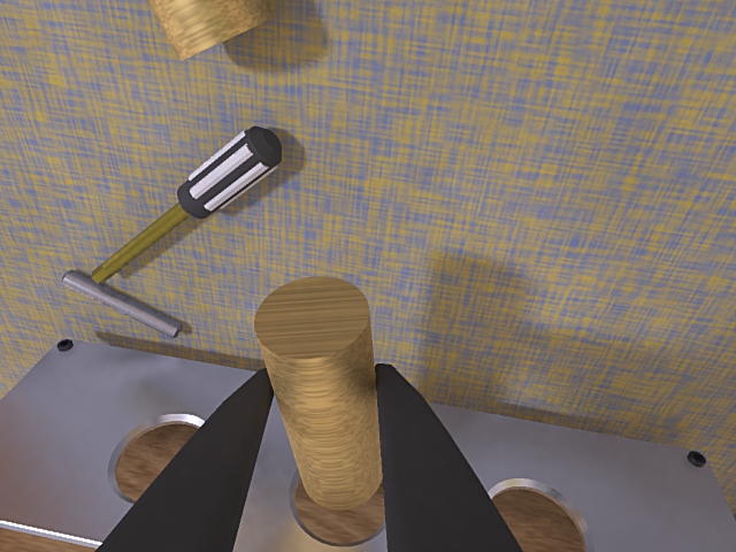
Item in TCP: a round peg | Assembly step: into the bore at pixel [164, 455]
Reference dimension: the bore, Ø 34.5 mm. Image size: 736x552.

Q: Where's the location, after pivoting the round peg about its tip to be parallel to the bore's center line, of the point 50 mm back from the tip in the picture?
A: [349, 370]

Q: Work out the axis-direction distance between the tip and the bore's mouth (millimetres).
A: 8.5 mm

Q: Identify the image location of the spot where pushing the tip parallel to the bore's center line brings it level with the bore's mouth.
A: [341, 482]

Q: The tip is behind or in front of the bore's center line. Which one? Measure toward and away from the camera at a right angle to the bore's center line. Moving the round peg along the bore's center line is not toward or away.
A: in front

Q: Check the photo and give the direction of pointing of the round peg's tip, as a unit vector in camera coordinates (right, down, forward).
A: [0.07, 0.76, 0.65]

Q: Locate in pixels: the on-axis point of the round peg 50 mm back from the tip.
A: [325, 381]

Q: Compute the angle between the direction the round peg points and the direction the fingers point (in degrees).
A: 69.5°

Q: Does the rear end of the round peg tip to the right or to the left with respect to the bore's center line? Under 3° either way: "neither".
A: left

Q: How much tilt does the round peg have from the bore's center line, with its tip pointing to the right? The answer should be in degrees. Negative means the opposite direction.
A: 9.0

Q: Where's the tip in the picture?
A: [342, 468]

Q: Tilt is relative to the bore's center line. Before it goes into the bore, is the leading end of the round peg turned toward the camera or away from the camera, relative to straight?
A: away

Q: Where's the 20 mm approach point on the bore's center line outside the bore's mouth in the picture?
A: [155, 421]
